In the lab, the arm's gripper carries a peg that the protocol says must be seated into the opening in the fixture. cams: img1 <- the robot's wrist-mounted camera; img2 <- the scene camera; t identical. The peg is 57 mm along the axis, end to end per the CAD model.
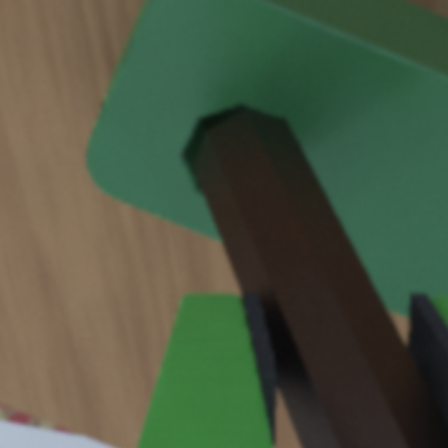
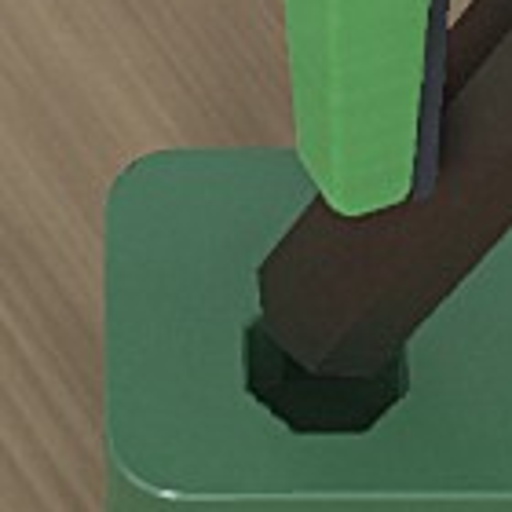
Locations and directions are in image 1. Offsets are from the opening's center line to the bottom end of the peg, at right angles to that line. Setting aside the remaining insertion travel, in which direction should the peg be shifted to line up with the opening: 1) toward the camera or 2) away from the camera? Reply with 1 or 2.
2

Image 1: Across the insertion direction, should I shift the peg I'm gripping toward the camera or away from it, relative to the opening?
I should shift it away from the camera.

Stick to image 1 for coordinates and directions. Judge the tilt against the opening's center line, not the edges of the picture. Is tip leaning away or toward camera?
toward

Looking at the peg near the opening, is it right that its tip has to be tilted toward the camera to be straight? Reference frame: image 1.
No

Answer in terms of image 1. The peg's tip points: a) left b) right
a

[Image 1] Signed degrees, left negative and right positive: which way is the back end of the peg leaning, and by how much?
+17°
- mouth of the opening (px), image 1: (239, 157)
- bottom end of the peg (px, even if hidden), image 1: (246, 155)
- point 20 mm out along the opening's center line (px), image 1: (231, 236)
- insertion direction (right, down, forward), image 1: [0.13, -0.45, 0.88]
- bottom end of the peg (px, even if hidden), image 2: (330, 307)
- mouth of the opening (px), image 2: (327, 357)
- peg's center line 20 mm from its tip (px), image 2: (430, 191)
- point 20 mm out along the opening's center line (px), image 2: (343, 236)
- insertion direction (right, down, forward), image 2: [0.02, 0.47, 0.88]
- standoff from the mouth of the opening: 4 mm
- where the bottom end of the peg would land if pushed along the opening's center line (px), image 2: (327, 330)
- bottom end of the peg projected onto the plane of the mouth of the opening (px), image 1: (247, 141)
